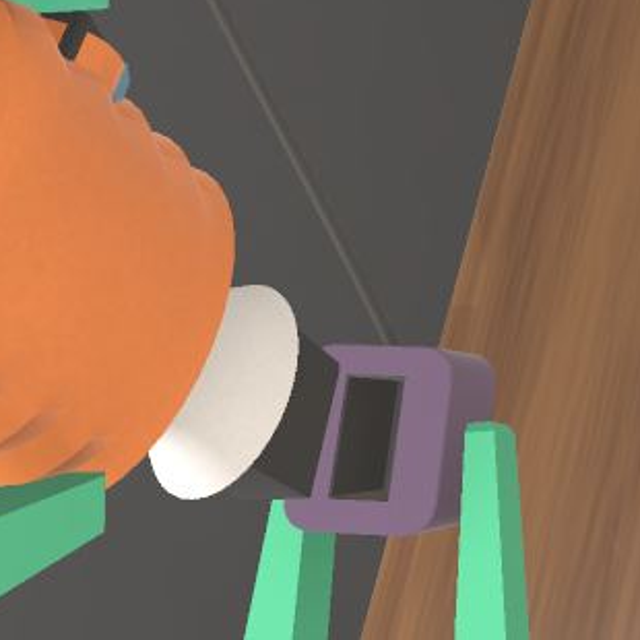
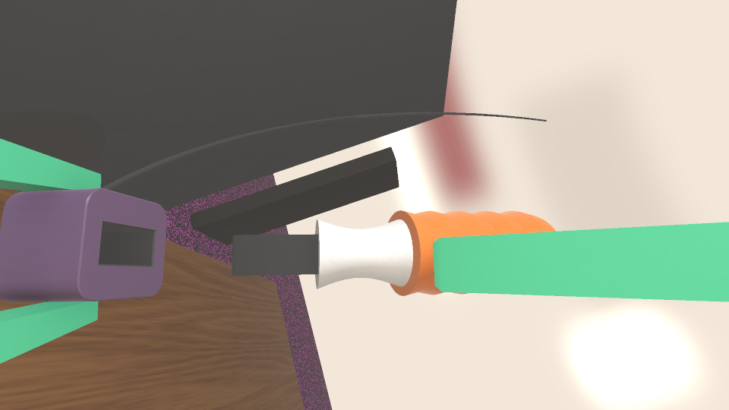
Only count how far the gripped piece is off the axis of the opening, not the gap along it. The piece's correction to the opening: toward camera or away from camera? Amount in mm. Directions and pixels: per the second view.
Toward camera, 0.8 mm.
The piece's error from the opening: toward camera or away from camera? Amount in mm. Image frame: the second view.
Away from camera, 0.8 mm.
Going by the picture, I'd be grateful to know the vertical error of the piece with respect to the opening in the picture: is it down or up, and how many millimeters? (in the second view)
Down, 2.9 mm
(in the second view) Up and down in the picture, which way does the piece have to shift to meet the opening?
Up
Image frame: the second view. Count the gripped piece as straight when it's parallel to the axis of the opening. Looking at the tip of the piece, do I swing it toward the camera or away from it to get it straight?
Away
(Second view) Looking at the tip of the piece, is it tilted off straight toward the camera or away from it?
Toward
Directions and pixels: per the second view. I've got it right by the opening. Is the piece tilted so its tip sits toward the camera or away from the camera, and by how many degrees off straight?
Tip toward the camera, 16°
